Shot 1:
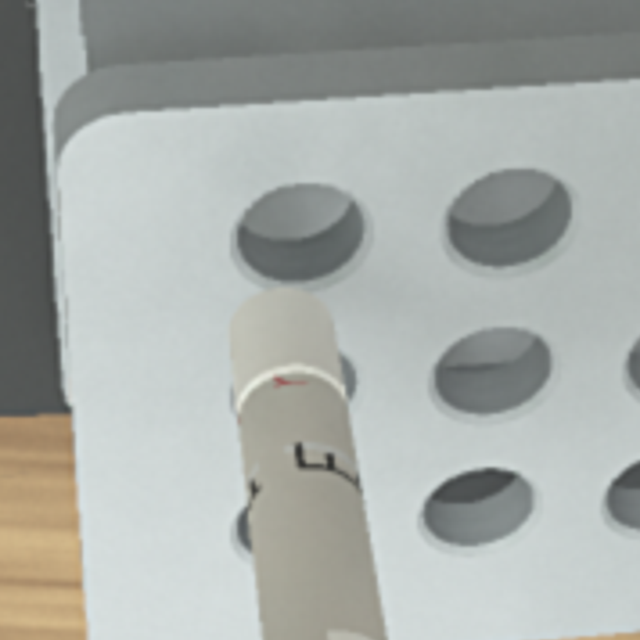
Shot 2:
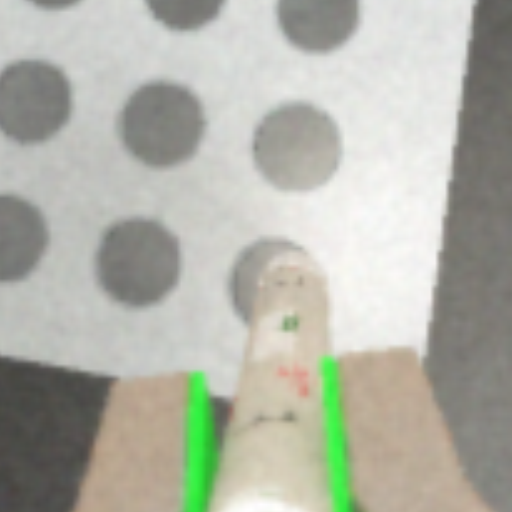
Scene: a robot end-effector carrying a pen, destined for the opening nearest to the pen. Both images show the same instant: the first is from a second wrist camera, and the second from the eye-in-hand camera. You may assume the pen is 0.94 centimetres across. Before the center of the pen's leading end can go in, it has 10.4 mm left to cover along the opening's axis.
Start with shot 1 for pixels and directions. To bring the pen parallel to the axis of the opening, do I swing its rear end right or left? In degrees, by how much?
right, 2°
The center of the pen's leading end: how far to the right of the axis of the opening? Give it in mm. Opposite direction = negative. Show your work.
Leading end at (280, 325), opening at (302, 239)
Gap along the axis ≈ 10.4 mm
Pushed straight in, it lands at (265, 248)
Its miss has a component of 37.6 px left
Scale that way ≈ 10.98 px/mm
Offset = 37.6 / 10.98 = 3.4 mm
Answer: -3.4
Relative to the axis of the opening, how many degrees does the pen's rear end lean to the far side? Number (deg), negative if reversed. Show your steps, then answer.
If it were straight, the pen would be seen about 43° from end-on
It's seen about 35° from end-on
Its rear end leans 43 - 35 = 8° to the near side, so its leading end points to the far side
Answer: -8
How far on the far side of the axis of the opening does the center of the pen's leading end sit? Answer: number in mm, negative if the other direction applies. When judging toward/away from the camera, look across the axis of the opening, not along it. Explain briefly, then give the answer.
Leading end at (280, 325), opening at (302, 239)
Gap along the axis ≈ 10.4 mm
Pushed straight in, it lands at (265, 248)
Its miss has a component of 2.2 px to the far side
Scale that way ≈ 8.3 px/mm
Offset = 2.2 / 8.3 = 0.3 mm
Answer: 0.3
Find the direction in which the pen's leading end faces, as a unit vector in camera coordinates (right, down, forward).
[-0.10, -0.61, 0.78]
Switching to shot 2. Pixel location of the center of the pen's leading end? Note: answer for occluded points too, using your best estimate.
(294, 286)
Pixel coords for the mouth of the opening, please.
(273, 286)
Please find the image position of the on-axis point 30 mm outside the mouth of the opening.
(259, 292)
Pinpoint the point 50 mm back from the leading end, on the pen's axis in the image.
(287, 363)
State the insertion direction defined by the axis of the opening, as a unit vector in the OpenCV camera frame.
[0.09, 0.21, 0.97]
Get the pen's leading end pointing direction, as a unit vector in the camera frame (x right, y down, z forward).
[0.06, 0.08, 1.00]
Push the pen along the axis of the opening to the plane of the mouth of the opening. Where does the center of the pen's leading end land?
(298, 284)
